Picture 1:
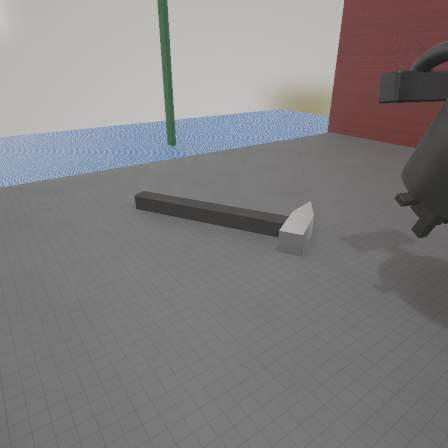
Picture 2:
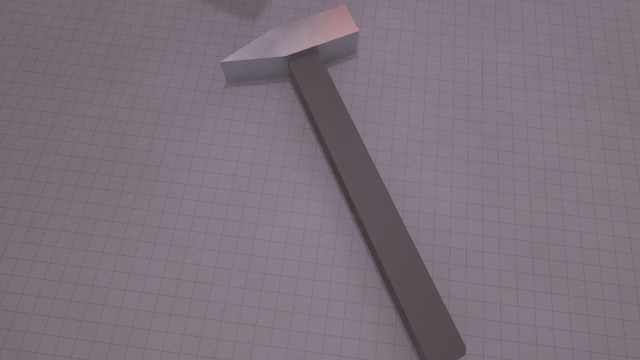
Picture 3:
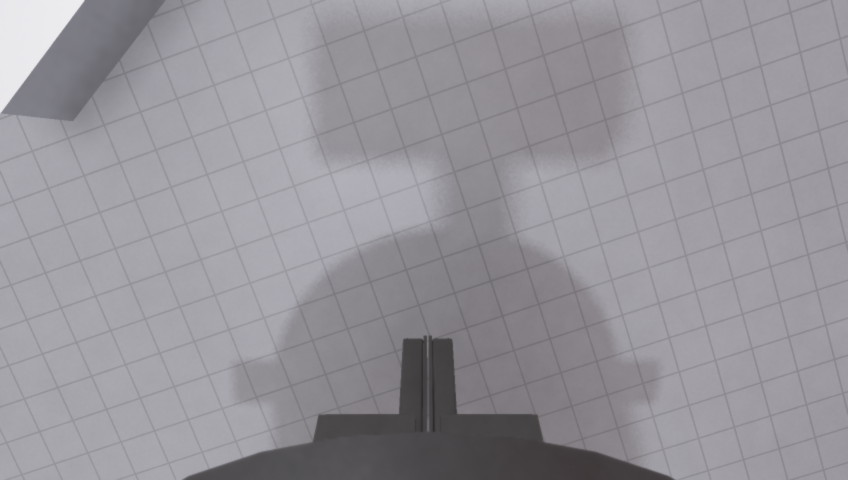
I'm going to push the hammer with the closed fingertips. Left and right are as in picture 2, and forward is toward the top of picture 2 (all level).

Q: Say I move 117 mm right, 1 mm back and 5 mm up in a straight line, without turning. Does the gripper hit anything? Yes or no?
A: No
